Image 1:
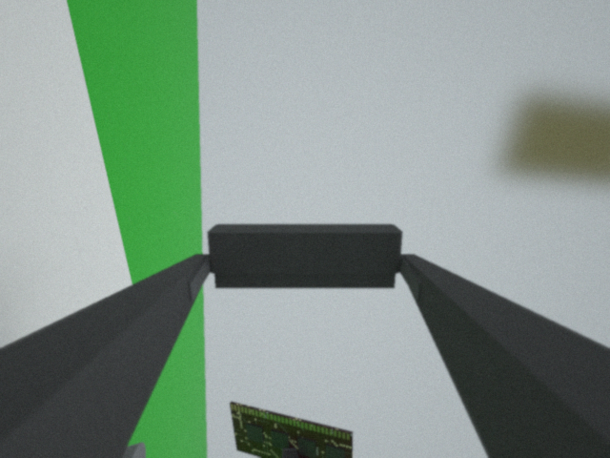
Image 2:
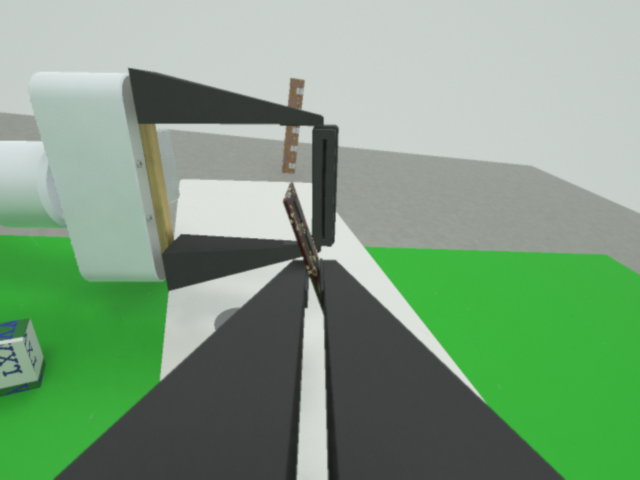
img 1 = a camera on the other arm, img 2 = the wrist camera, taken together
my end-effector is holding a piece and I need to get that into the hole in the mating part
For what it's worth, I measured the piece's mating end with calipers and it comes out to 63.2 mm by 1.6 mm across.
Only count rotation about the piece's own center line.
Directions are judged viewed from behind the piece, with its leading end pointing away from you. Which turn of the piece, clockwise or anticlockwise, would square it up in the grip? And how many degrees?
Clockwise, 18°
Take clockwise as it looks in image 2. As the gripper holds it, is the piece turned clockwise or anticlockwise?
Anticlockwise
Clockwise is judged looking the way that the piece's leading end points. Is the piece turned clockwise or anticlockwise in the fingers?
Anticlockwise
